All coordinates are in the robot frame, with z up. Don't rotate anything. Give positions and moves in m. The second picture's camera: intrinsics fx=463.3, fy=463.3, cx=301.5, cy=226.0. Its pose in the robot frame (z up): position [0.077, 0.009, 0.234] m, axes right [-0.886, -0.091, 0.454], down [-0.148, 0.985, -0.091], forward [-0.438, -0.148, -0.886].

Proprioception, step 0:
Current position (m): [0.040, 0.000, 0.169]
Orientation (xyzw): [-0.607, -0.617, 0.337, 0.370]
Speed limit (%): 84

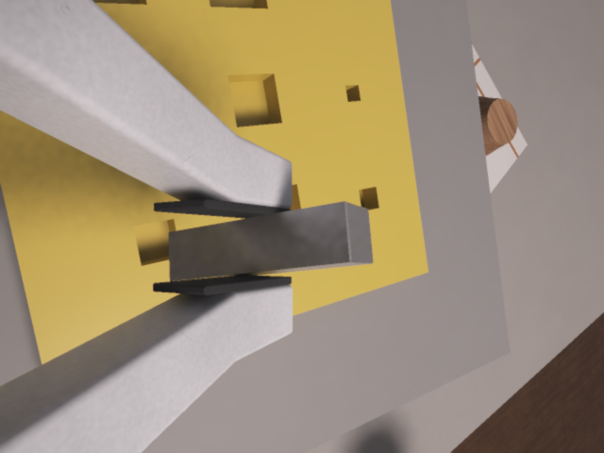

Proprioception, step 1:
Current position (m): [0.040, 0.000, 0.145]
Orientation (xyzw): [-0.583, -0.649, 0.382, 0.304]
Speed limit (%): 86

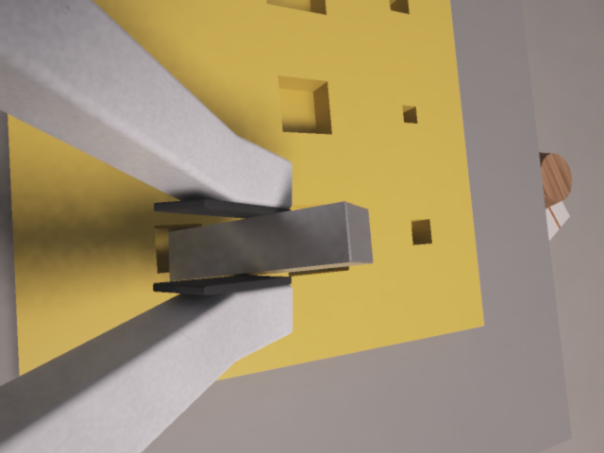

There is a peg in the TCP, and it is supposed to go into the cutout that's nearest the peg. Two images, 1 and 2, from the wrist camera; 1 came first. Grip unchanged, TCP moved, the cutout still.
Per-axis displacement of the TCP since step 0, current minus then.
[0.000, 0.000, -0.024]
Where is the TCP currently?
[0.040, 0.000, 0.145]
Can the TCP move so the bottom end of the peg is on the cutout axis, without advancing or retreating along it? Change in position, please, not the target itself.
[0.000, -0.002, 0.000]
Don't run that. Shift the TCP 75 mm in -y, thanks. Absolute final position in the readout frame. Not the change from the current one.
[0.040, -0.075, 0.145]
